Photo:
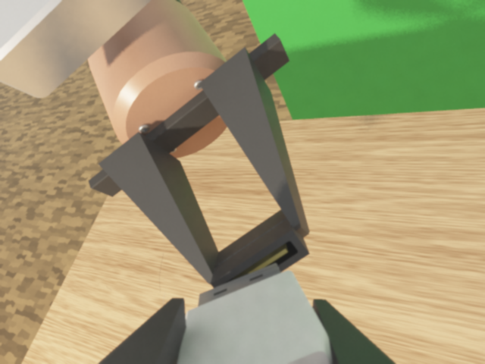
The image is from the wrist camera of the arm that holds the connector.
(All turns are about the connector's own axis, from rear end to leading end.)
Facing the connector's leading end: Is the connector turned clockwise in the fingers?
yes
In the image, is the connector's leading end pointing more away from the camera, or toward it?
away
